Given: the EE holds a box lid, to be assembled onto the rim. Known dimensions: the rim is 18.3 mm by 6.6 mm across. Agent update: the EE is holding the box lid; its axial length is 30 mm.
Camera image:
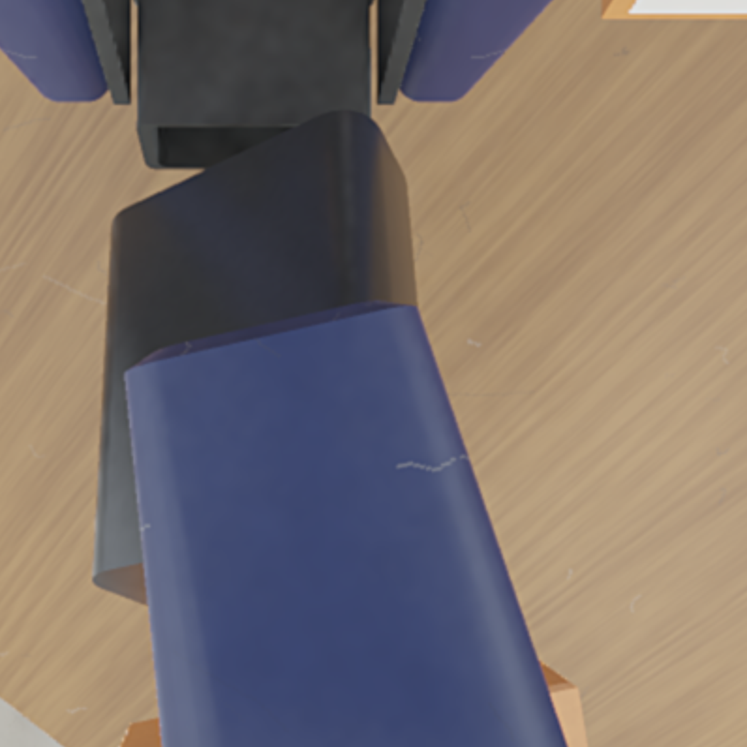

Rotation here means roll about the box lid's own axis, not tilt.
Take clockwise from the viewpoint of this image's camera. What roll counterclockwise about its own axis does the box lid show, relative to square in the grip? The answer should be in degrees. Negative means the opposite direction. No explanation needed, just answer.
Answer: 29.4
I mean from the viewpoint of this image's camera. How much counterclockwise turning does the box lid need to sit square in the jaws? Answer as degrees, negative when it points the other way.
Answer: -29.4
